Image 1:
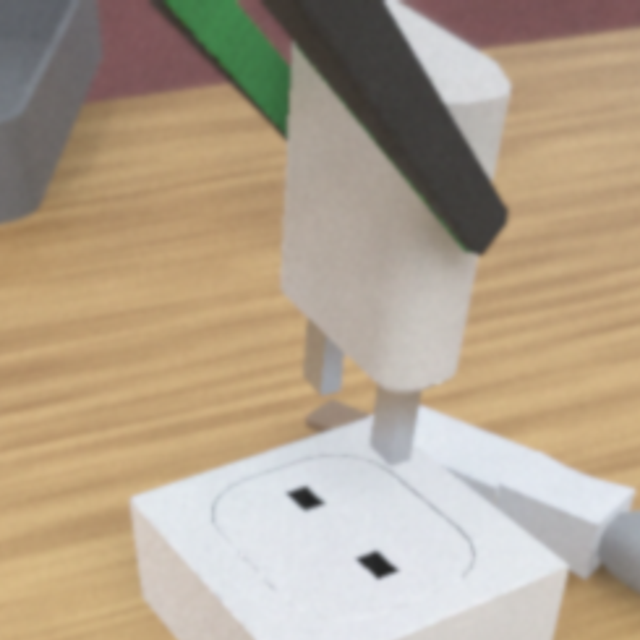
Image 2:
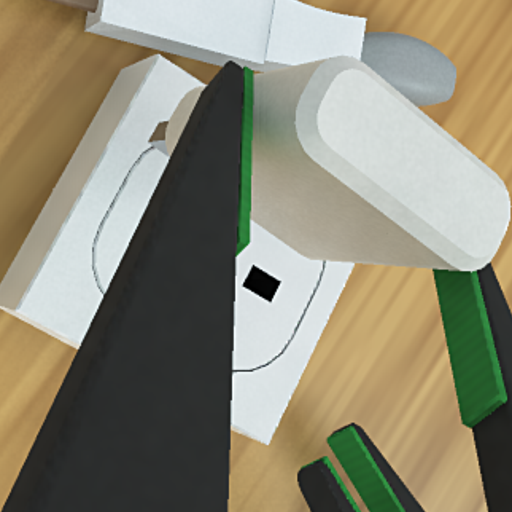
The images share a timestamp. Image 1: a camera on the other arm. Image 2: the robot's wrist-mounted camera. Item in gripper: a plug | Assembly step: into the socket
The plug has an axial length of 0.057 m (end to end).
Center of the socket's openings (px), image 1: [340, 530]
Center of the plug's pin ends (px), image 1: [354, 419]
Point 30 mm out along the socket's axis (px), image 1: [345, 359]
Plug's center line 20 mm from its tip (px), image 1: [367, 305]
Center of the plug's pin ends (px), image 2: [215, 177]
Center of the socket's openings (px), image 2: [214, 255]
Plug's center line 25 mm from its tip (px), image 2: [290, 173]
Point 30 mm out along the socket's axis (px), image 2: [286, 259]
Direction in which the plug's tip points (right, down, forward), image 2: [-0.50, 0.02, 0.86]
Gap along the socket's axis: 12.1 mm
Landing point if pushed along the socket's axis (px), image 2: [190, 180]
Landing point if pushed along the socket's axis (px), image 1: [351, 482]

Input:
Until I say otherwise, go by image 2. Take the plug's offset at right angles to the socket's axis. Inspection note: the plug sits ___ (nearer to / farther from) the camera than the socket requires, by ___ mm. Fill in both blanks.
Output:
Nearer to, 4.5 mm

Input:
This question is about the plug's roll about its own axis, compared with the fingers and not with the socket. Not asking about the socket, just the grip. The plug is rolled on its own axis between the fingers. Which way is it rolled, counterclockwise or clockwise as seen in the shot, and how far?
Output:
Clockwise, 2°

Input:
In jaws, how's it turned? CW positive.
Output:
+2°

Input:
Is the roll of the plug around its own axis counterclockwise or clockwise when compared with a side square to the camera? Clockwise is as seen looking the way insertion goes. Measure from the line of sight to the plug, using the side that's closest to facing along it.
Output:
Clockwise

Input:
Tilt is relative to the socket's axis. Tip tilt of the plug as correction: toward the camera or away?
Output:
As correction, the tip should be tilted 5° away from the camera.

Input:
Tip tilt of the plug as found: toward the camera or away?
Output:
As found, the tip is tilted 5° toward the camera.

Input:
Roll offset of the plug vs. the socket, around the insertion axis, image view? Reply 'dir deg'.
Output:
cw 2

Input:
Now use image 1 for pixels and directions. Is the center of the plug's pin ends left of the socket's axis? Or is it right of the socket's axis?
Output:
Right
